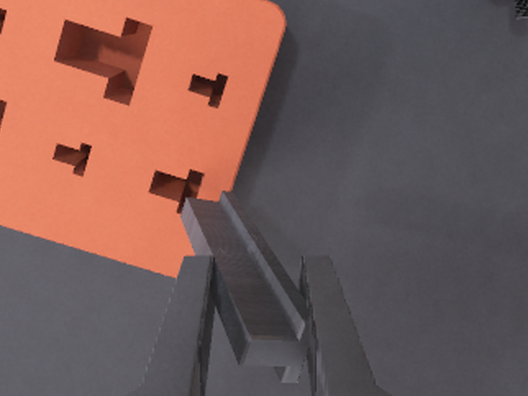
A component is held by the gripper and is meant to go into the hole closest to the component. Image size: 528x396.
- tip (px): (204, 209)
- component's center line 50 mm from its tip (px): (262, 323)
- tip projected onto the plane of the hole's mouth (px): (207, 198)
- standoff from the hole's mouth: 8.2 mm

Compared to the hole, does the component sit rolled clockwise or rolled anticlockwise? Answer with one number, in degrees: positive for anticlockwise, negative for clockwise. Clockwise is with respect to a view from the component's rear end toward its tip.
1
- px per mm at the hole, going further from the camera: 3.0

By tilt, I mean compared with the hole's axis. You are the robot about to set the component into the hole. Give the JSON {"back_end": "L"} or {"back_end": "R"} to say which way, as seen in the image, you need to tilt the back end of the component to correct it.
{"back_end": "L"}

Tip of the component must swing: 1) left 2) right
2
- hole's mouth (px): (174, 188)
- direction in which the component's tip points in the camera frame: [-0.32, -0.22, 0.92]
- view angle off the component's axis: 31°
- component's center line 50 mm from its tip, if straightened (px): (183, 311)

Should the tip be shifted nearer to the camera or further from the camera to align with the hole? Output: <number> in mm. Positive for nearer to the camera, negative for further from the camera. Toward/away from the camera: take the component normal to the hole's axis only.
0.3
